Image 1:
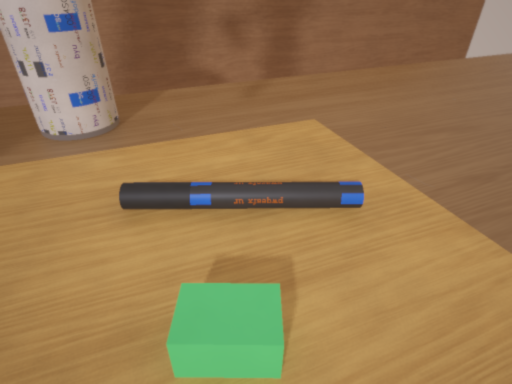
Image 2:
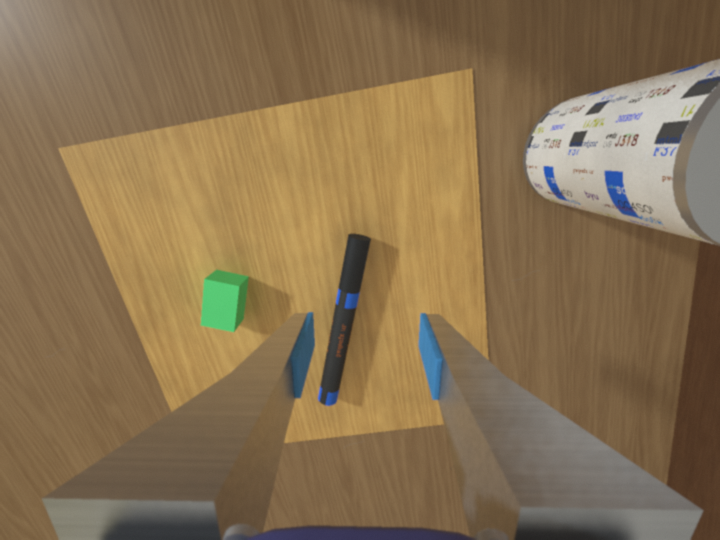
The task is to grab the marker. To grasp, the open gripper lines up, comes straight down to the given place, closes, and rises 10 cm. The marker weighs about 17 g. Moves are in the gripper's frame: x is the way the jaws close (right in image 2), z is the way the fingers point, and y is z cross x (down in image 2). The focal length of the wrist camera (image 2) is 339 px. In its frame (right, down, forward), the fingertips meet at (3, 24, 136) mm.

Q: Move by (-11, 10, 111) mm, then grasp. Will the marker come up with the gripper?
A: Yes

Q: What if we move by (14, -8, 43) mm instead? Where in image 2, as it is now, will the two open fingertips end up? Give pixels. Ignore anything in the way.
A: (353, 273) and (435, 273)

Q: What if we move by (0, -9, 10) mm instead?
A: (317, 297) and (416, 297)

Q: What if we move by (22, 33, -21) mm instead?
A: (369, 434) and (481, 435)

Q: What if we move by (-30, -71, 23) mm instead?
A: (241, 142) and (346, 142)
